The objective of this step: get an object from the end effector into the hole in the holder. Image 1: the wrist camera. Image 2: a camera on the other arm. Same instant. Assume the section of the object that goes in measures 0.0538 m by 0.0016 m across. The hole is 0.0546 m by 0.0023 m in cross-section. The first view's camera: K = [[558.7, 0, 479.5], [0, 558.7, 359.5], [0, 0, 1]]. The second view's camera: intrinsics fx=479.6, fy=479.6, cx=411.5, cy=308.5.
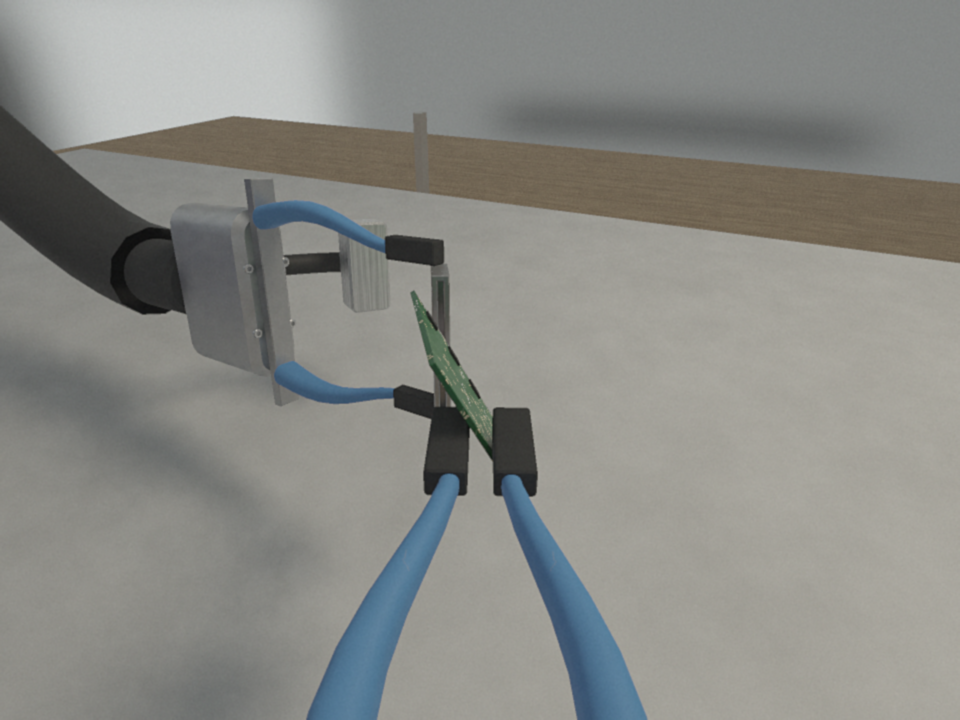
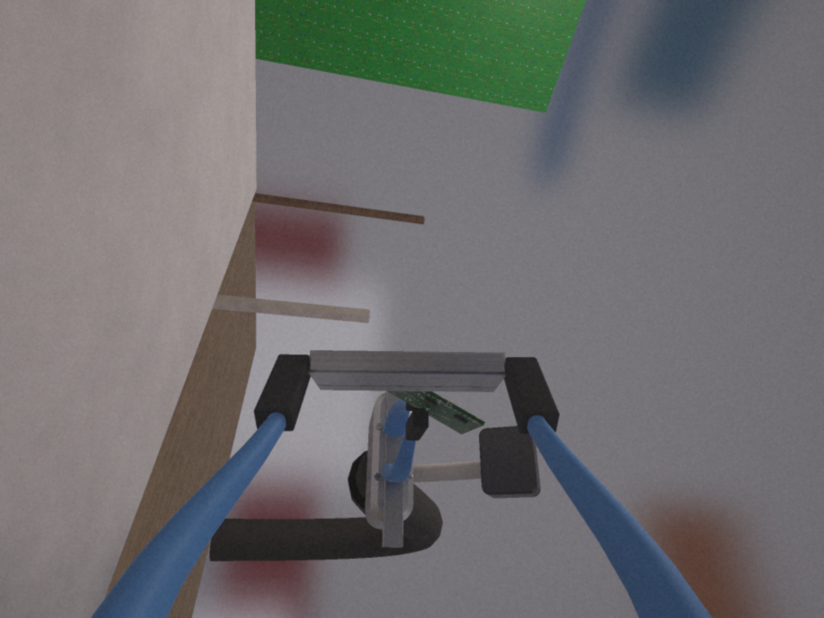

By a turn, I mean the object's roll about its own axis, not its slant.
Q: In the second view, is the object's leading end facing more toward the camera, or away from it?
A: toward
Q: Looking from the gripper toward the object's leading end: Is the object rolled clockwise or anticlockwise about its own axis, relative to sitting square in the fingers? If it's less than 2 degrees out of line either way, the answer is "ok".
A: anticlockwise
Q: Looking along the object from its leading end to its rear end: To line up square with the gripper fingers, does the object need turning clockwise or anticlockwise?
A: anticlockwise
